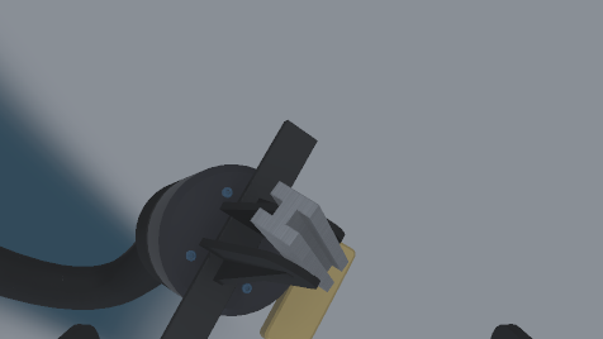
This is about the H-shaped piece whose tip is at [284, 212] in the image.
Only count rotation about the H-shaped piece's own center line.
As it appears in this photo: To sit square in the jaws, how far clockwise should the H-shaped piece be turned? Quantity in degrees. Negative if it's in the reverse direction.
-8
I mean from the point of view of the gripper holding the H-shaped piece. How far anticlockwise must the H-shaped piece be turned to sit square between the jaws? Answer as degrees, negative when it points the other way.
-8
